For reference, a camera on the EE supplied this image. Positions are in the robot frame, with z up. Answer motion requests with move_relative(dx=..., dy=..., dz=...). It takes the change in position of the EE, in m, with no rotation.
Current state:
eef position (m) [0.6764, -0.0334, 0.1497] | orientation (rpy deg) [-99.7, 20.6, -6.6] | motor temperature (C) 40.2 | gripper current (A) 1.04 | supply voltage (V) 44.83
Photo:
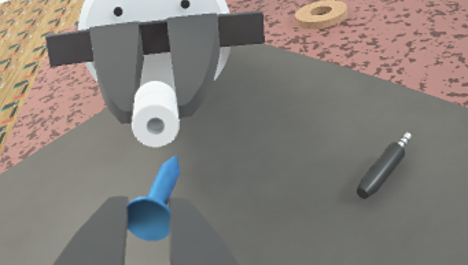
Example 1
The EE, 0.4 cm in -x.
move_relative(dx=-0.0040, dy=0.0000, dz=0.0000)
